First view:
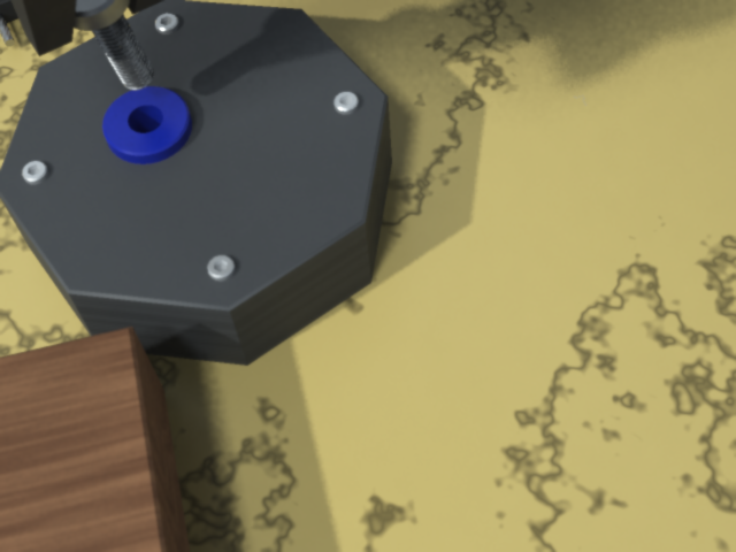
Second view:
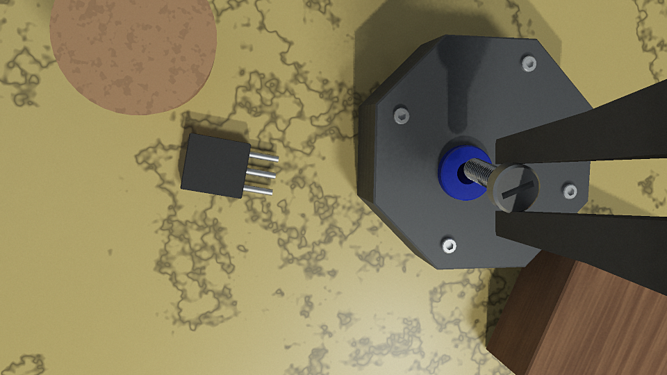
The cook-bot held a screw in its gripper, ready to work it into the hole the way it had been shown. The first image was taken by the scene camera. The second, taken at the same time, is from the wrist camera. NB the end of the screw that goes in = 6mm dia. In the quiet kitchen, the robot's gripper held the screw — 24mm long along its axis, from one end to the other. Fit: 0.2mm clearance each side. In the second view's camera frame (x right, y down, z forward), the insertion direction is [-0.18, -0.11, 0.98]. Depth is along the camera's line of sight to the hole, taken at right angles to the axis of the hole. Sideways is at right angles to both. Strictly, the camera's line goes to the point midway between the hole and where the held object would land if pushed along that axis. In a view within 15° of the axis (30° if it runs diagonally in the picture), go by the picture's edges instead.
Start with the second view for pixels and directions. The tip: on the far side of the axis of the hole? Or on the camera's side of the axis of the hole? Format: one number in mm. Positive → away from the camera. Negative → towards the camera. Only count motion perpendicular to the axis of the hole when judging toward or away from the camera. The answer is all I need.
-2.3
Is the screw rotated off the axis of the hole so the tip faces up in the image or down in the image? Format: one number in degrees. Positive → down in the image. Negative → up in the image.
-7
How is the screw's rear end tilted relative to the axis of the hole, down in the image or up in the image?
down
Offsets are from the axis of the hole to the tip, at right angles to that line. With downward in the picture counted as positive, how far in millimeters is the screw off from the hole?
-1.5 mm
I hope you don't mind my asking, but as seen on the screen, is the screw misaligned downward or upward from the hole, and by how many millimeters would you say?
Upward, 1.5 mm
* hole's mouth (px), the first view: (145,119)
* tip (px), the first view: (138,76)
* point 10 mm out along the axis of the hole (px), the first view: (132,82)
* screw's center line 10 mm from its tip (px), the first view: (118,41)
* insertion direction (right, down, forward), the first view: [0.06, 0.51, 0.86]
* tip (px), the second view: (473,168)
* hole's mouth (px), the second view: (467,173)
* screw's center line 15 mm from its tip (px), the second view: (499,181)
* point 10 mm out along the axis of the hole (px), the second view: (483,176)
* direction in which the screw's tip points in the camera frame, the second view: [-0.18, -0.23, 0.96]
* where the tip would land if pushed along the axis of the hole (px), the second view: (461,166)
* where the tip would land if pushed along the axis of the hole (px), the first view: (148,106)
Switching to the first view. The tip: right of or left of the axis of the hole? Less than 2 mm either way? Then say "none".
none
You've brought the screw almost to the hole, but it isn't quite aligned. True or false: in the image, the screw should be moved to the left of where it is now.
True
